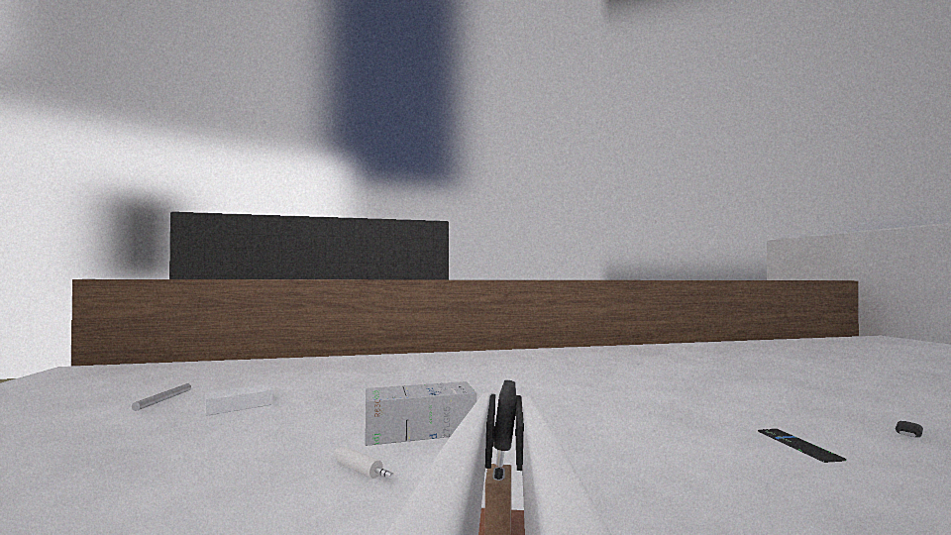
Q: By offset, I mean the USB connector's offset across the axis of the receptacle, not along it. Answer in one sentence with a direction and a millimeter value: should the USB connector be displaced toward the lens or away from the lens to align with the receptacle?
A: It should be displaced 8 mm away from the lens.

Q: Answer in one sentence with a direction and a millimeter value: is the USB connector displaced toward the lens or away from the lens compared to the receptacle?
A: It is displaced 8 mm toward the lens.

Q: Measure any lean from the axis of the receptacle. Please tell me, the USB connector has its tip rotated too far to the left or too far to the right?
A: Too far to the left.

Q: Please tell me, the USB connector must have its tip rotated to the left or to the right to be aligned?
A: To the right.
